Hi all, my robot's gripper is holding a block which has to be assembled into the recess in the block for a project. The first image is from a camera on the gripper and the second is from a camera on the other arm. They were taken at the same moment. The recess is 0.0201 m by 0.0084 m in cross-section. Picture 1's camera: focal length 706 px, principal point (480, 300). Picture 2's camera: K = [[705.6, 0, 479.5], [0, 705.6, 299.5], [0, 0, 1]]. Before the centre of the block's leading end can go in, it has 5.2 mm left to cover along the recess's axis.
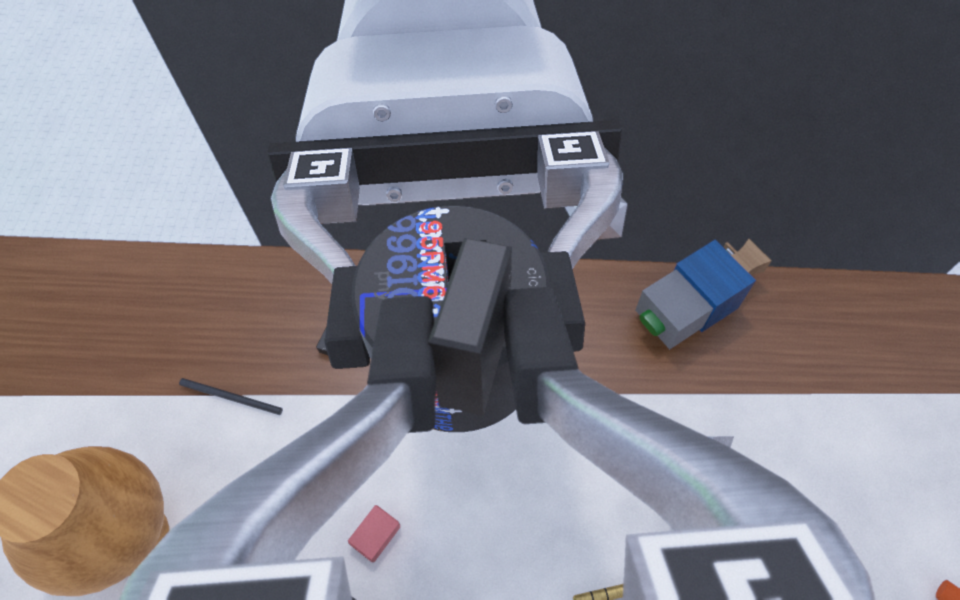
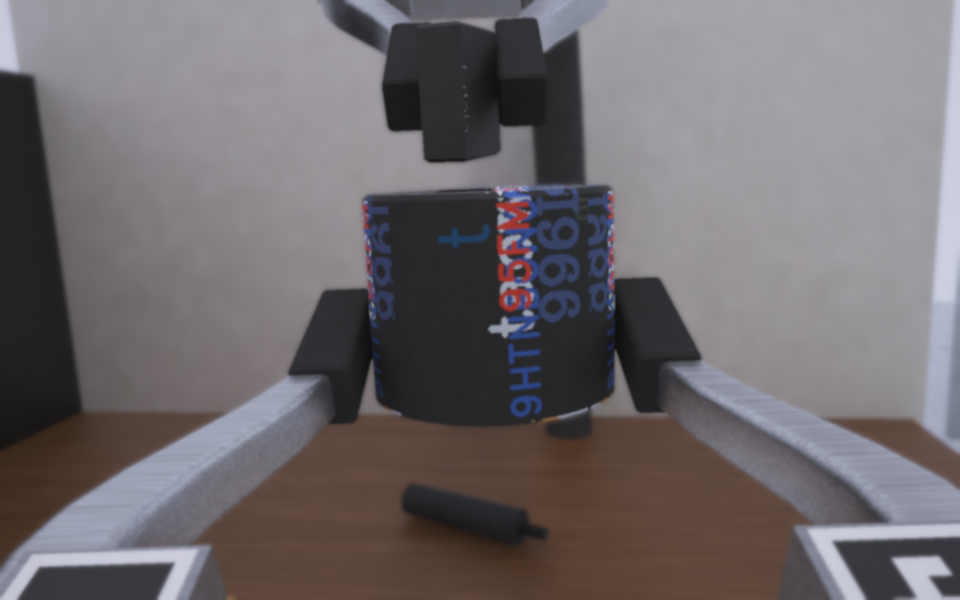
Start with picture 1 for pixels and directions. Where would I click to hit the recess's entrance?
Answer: (468, 285)
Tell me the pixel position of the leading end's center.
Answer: (476, 362)
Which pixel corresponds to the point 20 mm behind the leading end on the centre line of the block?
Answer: (472, 297)
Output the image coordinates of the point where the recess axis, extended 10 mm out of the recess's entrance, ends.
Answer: (466, 257)
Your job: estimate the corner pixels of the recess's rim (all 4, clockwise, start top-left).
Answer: (444, 242), (486, 239), (494, 330), (449, 333)
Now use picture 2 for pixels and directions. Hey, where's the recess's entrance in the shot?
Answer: (464, 190)
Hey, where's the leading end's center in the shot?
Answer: (464, 158)
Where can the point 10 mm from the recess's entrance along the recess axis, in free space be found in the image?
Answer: (462, 123)
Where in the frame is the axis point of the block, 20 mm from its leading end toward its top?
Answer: (459, 39)
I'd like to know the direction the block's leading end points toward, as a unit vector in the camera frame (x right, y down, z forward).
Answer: [0.04, 0.96, 0.26]
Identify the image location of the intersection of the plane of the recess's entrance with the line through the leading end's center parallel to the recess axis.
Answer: (466, 188)
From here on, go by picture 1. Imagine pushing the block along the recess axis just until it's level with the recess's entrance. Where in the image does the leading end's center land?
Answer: (476, 374)
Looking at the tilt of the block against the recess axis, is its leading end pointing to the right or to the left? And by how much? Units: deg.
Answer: 0 deg
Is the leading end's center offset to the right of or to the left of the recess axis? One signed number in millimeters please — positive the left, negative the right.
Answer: -0.5
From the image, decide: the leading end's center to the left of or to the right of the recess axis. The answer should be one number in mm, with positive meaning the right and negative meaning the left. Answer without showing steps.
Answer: +0.5
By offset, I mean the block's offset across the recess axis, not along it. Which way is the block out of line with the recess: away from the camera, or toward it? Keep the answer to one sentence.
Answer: It is out of line toward the camera.
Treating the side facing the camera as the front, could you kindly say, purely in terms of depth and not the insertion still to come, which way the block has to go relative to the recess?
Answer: Toward the back
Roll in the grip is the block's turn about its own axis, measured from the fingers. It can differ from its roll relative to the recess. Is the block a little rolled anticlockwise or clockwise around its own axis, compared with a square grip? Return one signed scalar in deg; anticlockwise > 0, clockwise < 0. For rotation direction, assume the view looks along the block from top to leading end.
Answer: -18
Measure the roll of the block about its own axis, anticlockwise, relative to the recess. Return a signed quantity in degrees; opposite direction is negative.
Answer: -18
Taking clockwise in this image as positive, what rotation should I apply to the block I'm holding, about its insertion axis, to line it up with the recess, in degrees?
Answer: -18°
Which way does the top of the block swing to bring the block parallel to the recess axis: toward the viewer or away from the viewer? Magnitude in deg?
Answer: Toward, 5 deg
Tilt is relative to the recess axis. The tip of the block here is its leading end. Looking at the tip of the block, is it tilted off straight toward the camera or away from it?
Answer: Toward
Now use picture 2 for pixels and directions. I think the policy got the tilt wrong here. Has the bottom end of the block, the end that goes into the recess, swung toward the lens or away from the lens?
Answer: away
